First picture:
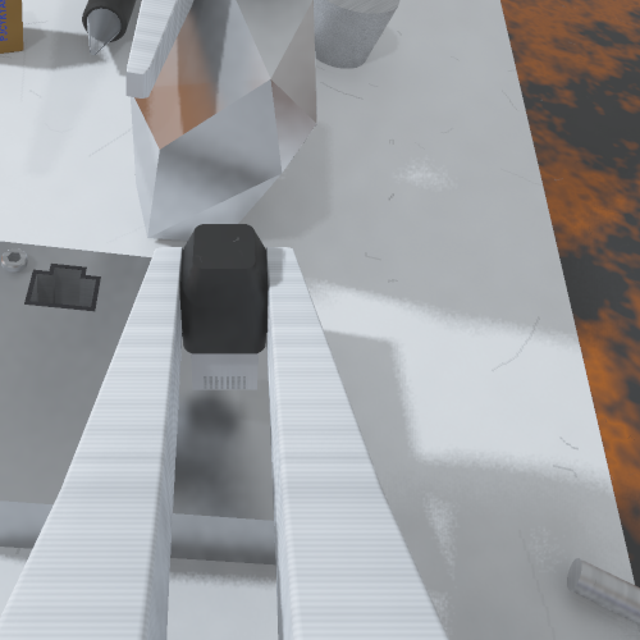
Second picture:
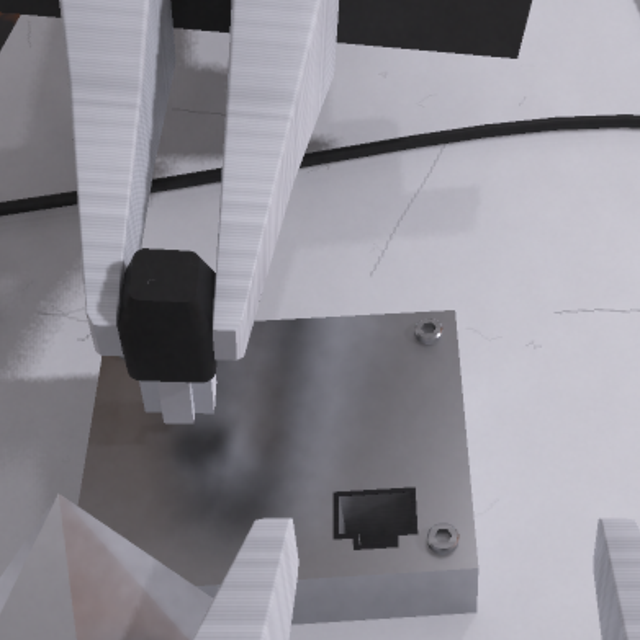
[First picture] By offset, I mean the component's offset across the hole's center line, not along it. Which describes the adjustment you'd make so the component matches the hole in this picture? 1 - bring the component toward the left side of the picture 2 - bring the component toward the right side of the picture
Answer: 1
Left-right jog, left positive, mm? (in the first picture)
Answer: 33.1 mm
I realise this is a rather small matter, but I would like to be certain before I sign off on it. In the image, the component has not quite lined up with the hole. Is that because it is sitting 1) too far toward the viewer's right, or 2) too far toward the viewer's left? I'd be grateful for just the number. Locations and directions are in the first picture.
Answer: 1
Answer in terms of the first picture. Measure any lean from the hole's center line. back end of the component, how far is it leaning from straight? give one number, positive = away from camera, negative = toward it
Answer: +2.5°
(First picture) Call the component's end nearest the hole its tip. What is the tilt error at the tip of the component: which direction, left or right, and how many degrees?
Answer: Right, 9.1°
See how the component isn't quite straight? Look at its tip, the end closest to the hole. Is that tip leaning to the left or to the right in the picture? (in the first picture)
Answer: Right
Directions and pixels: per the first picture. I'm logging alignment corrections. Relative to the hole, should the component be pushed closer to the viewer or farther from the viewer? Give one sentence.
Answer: It should be pushed farther from the viewer.
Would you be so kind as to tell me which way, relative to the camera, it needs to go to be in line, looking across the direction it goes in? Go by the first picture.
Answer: Away from the camera
